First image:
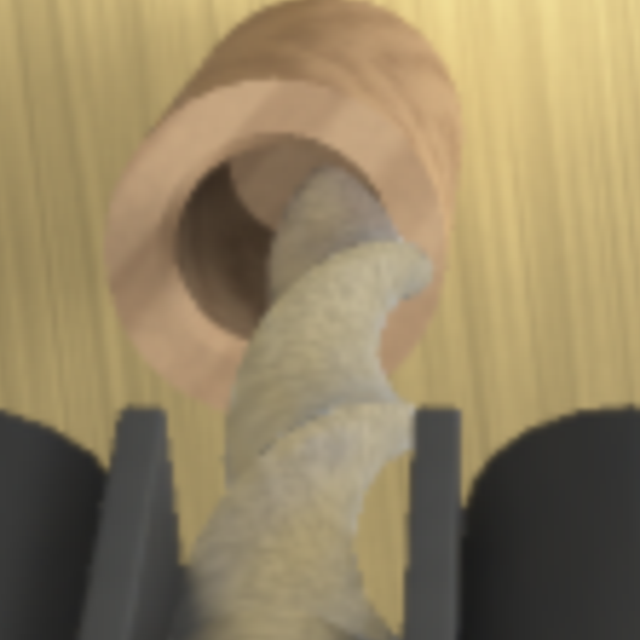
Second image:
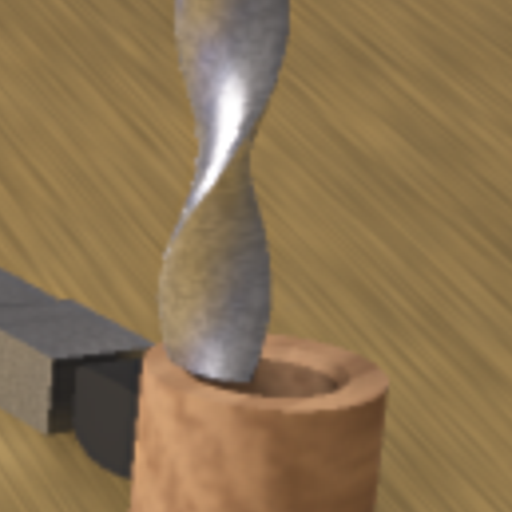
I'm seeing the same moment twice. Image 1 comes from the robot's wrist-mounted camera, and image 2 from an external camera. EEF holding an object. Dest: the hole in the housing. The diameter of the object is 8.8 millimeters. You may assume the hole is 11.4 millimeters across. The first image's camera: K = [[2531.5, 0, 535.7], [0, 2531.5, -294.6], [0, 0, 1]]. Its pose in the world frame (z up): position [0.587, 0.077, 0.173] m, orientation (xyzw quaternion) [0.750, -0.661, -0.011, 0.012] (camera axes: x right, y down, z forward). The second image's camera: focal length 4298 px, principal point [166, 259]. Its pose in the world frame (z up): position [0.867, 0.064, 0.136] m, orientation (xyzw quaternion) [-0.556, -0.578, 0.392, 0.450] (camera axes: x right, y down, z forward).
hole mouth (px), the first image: [275, 249]
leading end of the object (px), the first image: [357, 232]
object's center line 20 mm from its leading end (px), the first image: [336, 356]
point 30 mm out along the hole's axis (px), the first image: [205, 418]
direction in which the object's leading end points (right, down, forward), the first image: [-0.02, -0.09, 1.00]
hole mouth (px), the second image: [266, 370]
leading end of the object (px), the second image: [210, 368]
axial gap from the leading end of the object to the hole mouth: 0.4 mm
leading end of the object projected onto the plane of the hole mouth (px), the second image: [209, 373]
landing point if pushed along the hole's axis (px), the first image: [357, 230]
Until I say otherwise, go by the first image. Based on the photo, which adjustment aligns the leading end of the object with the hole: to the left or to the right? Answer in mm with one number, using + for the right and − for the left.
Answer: -4.6
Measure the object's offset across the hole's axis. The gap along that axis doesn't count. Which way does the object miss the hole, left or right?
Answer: right
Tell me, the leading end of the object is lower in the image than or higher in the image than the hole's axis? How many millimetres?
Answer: 1.1 mm higher
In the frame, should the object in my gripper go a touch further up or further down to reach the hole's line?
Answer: down
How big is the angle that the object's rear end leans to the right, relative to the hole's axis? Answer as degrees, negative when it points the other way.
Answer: +1
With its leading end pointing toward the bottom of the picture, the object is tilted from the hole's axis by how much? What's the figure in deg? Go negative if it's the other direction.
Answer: -3
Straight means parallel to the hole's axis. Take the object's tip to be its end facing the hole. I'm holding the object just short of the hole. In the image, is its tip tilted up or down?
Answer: Up
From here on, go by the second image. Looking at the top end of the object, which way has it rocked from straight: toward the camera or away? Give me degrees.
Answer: Away from the camera, 3°
